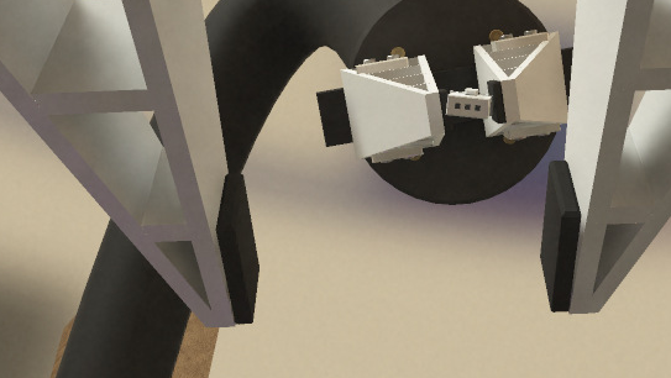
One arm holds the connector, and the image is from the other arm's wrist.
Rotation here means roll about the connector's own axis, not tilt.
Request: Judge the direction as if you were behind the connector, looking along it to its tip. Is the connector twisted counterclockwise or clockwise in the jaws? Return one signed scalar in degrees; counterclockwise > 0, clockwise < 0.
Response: 15
